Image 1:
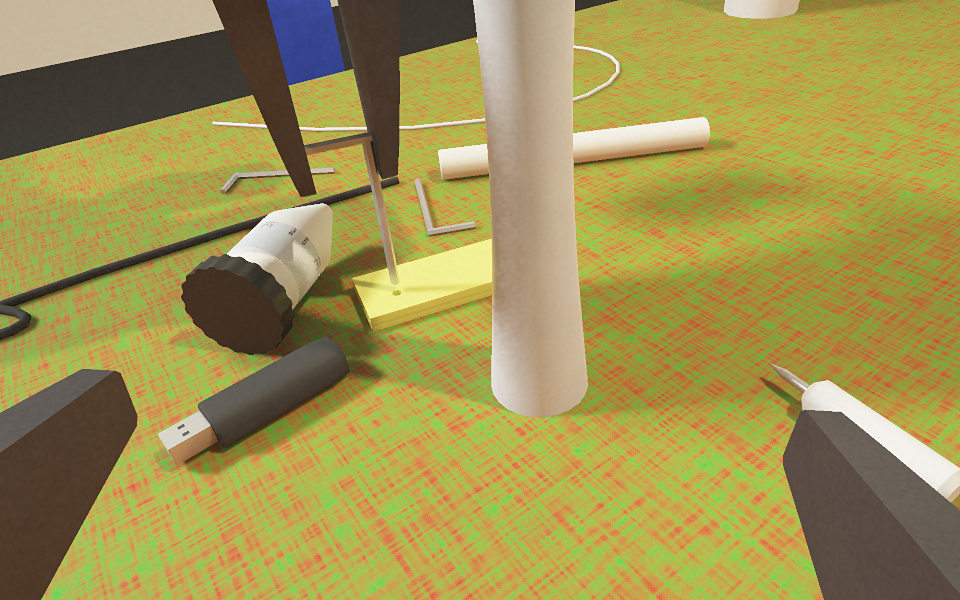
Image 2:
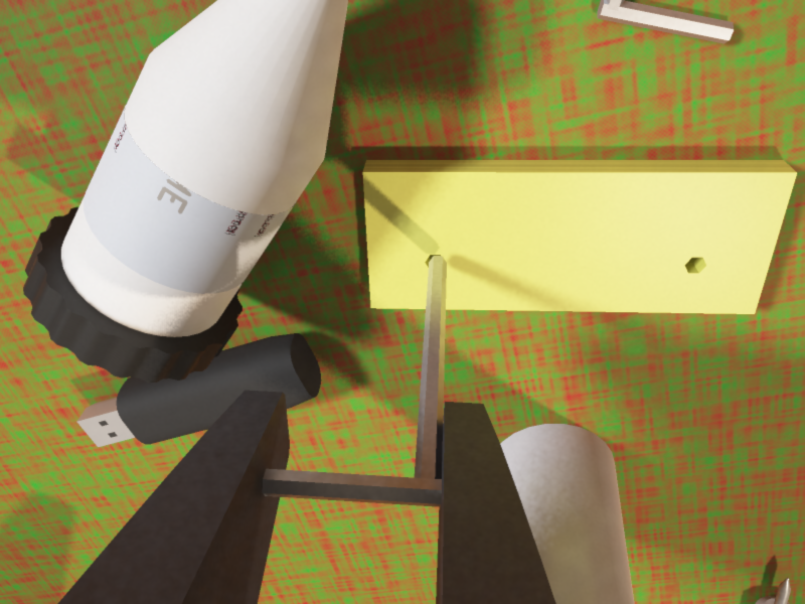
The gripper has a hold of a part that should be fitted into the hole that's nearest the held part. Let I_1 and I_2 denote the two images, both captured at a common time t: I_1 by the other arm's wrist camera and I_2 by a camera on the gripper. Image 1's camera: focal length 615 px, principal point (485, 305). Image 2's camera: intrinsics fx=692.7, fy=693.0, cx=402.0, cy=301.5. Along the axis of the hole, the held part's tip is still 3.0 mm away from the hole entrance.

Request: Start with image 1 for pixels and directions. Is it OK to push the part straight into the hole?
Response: Not yet. Roll the part 2° anticlockwise, as seen from its back end. Shift the part 2 mm nearer to the camera. Then slide it straight in.
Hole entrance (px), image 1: (396, 292)
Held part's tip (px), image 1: (395, 282)
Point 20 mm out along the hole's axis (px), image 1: (386, 244)
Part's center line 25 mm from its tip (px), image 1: (382, 220)
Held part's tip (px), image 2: (437, 262)
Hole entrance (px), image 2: (435, 262)
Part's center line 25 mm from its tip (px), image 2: (434, 345)
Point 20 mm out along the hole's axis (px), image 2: (431, 324)
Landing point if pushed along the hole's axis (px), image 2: (438, 253)
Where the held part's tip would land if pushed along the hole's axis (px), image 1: (396, 289)
